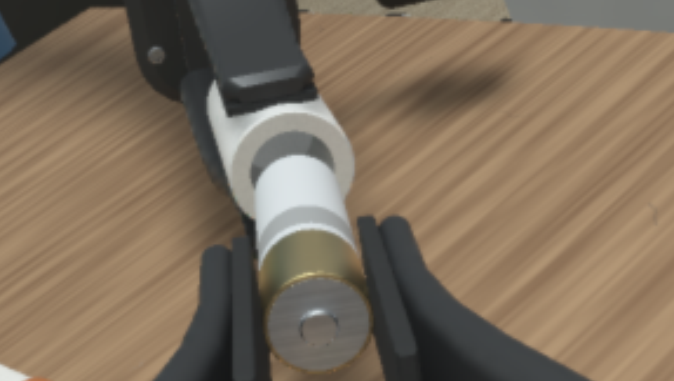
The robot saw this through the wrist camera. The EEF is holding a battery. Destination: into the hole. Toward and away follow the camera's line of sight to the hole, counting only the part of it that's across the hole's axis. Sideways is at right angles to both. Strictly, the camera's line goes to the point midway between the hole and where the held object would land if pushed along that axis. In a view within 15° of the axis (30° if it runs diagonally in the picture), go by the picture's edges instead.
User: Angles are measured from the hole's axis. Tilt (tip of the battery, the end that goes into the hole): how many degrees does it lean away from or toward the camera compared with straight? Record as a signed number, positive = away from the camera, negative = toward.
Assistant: 4.2°
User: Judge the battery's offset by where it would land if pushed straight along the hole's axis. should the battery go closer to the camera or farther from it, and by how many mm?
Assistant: farther from the camera, 3.4 mm
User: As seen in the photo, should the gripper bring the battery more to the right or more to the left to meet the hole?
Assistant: It should bring it more to the right.
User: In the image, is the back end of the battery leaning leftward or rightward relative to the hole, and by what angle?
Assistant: Leftward, 4.8°
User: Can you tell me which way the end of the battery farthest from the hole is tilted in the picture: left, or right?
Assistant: Left
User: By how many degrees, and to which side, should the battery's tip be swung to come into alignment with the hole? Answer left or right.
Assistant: 4.8 degrees, left
